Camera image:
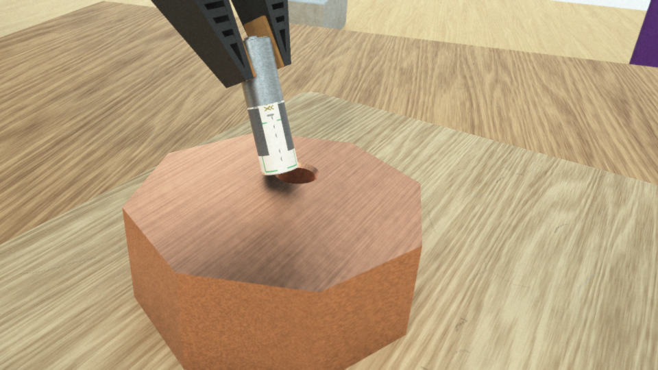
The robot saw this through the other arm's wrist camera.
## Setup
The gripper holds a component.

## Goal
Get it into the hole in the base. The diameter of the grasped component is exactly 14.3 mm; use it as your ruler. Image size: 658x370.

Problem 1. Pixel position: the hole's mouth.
(297, 172)
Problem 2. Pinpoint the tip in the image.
(280, 170)
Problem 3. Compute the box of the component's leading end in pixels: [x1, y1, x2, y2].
[262, 165, 298, 175]
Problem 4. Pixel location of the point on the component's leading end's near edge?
(278, 174)
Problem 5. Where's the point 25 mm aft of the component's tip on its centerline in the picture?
(266, 107)
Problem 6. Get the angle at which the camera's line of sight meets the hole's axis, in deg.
61
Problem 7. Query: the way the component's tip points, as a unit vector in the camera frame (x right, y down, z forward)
[0.20, 0.96, 0.21]
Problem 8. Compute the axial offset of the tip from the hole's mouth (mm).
2.7
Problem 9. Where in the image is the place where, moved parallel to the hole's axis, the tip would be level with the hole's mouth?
(280, 176)
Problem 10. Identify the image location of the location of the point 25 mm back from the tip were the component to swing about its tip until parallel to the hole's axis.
(282, 110)
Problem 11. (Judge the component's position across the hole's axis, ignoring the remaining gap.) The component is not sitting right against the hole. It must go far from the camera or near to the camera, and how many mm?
Far from the camera, by 3.9 mm.
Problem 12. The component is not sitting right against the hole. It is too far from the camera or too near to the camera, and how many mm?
Too near to the camera, by 3.9 mm.
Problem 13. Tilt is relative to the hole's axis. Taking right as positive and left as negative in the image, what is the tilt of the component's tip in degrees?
14°
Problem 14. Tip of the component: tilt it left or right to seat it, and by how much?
Left by 14°
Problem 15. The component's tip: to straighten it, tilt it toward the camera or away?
Away, by 19°.
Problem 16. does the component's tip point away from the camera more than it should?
no
